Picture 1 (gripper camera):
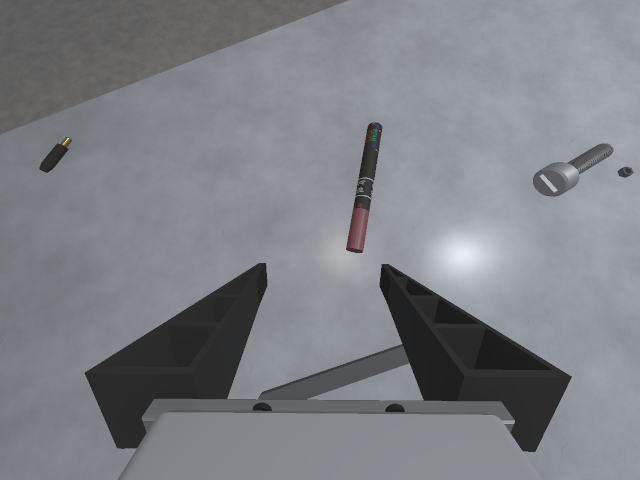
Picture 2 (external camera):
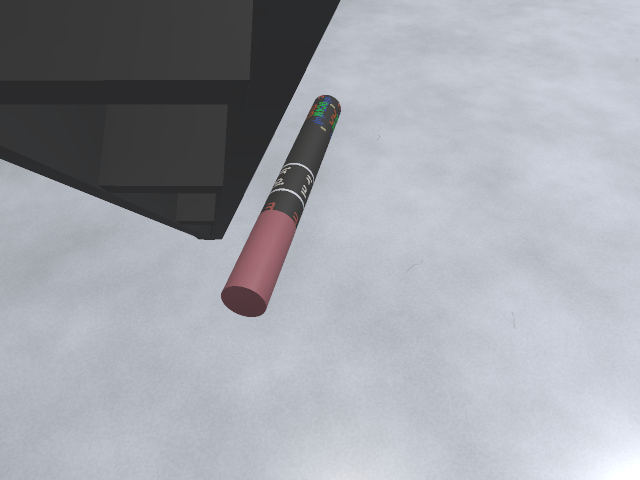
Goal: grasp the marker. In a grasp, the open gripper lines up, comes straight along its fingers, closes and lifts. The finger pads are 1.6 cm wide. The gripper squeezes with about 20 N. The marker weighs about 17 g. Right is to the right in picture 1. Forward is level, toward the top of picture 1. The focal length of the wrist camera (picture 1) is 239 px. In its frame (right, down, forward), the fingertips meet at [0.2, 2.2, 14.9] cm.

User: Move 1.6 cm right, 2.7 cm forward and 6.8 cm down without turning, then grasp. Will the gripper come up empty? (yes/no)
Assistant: yes
